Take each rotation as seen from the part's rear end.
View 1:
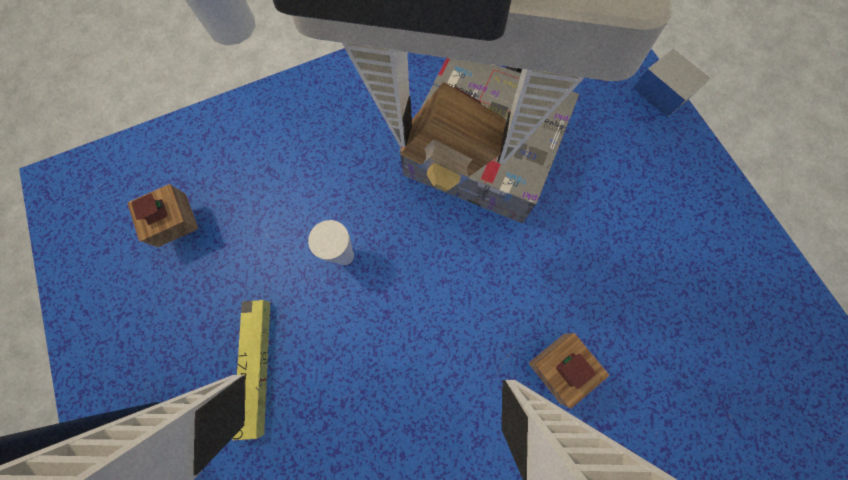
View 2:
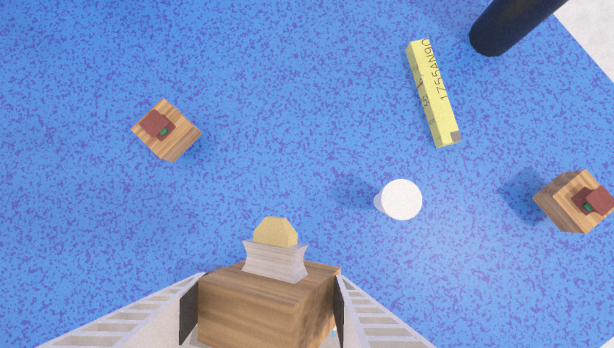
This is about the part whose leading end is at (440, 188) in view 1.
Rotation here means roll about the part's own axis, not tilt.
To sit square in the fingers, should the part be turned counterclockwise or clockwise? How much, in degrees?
clockwise, 29 degrees
